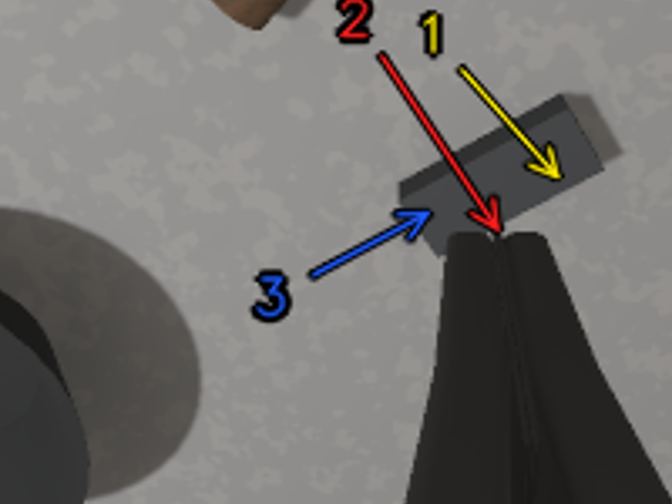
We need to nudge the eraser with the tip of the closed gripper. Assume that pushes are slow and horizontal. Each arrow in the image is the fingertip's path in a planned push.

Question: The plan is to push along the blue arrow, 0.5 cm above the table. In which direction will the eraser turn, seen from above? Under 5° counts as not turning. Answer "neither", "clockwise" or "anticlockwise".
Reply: neither
